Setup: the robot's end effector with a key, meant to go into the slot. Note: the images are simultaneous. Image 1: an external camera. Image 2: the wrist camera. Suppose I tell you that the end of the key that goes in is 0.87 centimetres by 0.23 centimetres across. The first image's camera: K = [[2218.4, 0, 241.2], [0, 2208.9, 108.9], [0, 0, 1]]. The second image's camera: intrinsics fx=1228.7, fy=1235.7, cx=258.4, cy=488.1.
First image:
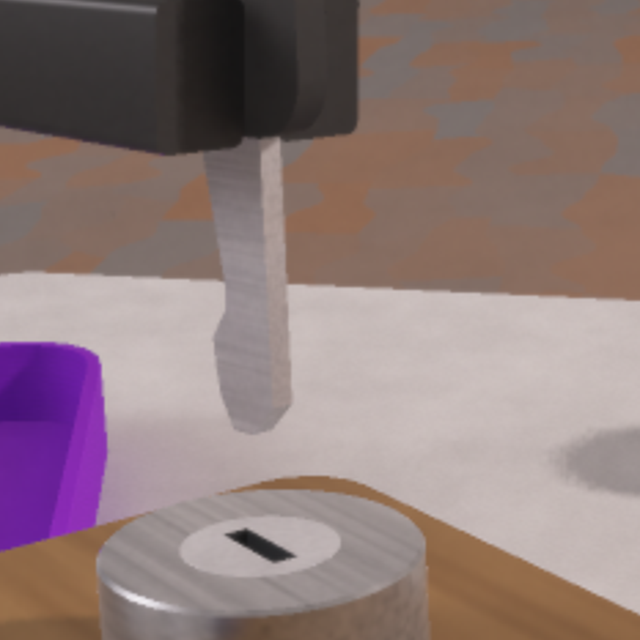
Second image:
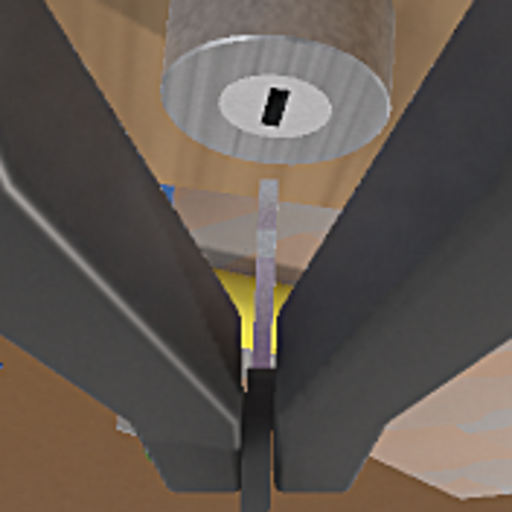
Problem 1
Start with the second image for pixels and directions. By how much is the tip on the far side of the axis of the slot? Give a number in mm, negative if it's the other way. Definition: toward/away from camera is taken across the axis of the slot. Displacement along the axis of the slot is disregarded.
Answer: 0.0
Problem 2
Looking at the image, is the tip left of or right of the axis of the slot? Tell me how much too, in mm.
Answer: Right, 0.1 mm
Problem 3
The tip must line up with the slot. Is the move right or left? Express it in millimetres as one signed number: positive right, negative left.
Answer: -0.1
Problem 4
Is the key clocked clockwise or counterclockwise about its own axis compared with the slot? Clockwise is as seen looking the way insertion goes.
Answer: Counterclockwise
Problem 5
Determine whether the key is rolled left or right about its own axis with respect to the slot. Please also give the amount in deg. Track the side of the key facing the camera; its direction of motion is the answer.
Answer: Left, 8 degrees
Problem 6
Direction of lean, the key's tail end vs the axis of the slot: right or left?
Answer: Right
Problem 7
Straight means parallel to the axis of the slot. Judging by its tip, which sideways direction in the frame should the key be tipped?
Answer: Right
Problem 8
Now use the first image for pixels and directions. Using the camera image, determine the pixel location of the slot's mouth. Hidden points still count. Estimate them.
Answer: [260, 545]
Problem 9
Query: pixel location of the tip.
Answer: [253, 429]
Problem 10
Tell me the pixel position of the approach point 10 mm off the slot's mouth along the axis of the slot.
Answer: [253, 441]
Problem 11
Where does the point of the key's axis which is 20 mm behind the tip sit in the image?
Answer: [242, 212]
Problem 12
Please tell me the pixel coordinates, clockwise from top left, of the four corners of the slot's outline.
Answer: [222, 535], [246, 528], [298, 556], [274, 564]
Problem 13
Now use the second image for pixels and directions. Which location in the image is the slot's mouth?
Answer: [275, 107]
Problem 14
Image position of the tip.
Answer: [269, 184]
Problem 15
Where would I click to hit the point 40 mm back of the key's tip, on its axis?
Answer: [256, 485]
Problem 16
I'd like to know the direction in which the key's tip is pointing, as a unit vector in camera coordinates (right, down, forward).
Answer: [0.04, -0.96, 0.27]
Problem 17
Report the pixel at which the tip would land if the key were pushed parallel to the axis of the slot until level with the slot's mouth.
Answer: [275, 107]
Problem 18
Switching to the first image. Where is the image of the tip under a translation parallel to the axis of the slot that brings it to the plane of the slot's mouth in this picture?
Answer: [260, 545]
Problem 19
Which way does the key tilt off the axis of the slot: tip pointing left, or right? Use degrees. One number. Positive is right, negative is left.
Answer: -1
